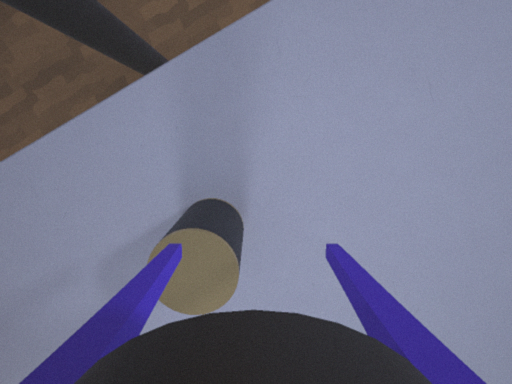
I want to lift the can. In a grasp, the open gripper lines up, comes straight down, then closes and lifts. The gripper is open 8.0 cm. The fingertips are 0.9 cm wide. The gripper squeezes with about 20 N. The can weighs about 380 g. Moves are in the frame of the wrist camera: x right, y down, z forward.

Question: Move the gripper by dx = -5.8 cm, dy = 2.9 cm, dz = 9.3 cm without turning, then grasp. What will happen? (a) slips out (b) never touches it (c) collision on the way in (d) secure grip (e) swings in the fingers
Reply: c

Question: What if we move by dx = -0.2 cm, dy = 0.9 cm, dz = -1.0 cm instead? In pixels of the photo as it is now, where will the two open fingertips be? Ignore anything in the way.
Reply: (172, 270) and (326, 270)

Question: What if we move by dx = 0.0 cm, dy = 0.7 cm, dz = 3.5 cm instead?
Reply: (195, 249) and (313, 249)
